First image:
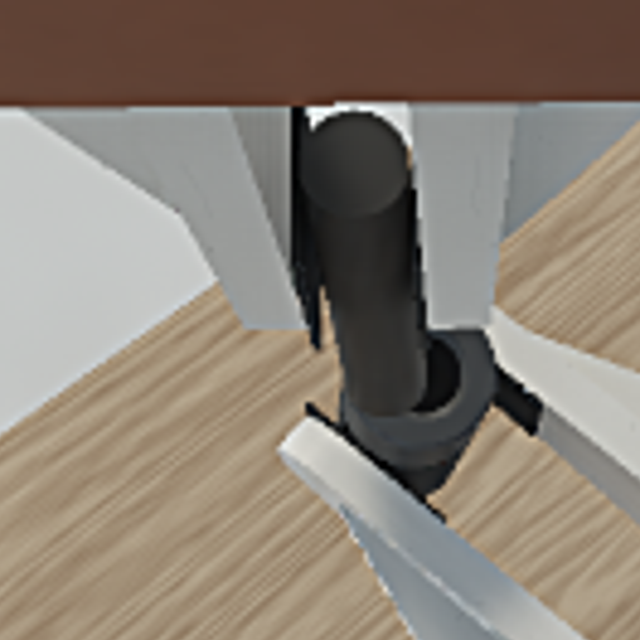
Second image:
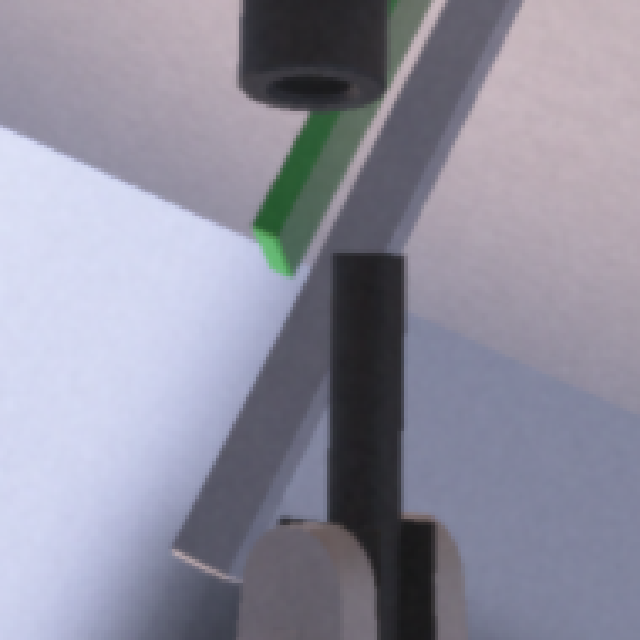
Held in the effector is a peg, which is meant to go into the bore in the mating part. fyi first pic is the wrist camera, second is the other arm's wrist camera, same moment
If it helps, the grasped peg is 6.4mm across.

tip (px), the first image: (385, 378)
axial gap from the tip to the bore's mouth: 14.5 mm
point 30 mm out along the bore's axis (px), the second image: (304, 434)
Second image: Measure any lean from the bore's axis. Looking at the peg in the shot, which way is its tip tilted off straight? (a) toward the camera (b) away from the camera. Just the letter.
a
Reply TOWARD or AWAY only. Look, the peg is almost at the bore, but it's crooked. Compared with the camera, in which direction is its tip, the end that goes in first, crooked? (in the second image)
TOWARD
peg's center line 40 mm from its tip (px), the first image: (356, 181)
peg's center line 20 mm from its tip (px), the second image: (364, 489)
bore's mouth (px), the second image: (312, 91)
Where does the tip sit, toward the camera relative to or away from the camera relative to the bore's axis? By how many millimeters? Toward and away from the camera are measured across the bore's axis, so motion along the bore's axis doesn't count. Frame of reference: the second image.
away, 0.5 mm
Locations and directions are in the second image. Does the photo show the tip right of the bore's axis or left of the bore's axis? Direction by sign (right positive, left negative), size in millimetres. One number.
5.2
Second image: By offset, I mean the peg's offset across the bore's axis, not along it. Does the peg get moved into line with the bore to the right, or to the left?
left
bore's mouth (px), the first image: (421, 372)
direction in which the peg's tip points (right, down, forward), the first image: [0.00, 0.17, 0.99]
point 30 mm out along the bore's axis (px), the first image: (451, 287)
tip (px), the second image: (369, 255)
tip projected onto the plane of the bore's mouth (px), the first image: (376, 411)
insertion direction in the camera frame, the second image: [0.01, -0.98, 0.21]
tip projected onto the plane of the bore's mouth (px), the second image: (371, 94)
